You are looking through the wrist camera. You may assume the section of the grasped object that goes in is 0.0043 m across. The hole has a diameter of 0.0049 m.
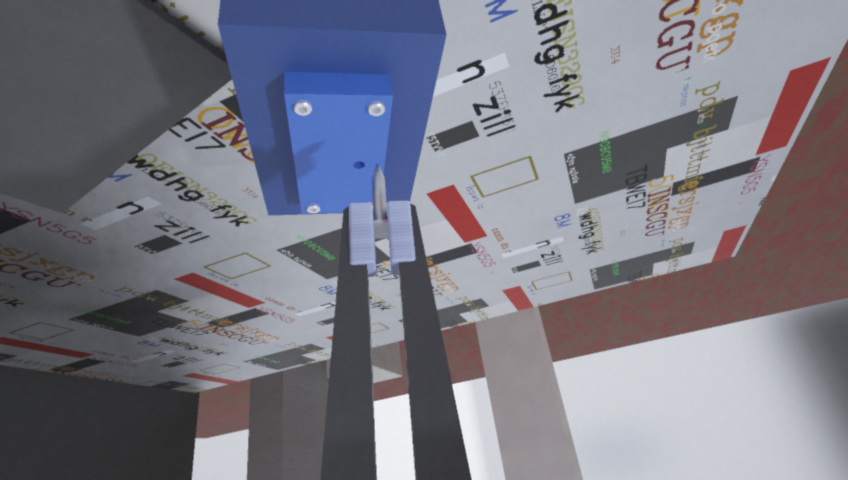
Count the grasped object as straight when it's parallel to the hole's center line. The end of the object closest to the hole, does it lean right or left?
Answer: It leans right.
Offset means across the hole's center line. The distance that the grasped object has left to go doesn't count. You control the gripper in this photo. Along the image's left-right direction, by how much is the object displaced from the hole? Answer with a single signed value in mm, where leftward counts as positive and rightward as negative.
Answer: -6.5 mm
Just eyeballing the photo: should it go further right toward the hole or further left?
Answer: It should go further left.
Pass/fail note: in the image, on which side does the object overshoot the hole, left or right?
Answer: Right
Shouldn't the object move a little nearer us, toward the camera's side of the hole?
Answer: No
